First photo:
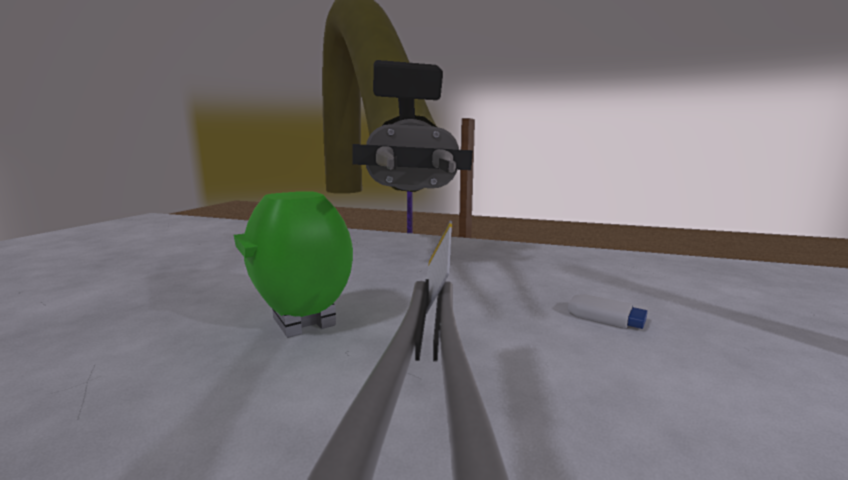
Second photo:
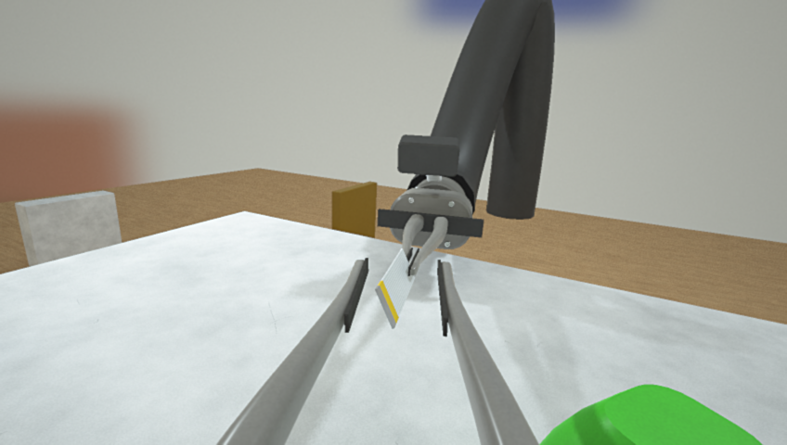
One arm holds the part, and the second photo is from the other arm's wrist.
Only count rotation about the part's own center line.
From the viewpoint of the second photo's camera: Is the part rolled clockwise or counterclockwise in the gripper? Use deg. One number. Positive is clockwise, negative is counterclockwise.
-27
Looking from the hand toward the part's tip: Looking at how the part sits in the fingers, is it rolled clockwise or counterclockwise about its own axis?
clockwise
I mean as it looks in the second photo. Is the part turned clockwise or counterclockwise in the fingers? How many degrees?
27° counterclockwise
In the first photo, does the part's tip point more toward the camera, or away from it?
away
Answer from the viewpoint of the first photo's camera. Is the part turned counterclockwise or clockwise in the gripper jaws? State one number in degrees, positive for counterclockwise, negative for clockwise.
-27
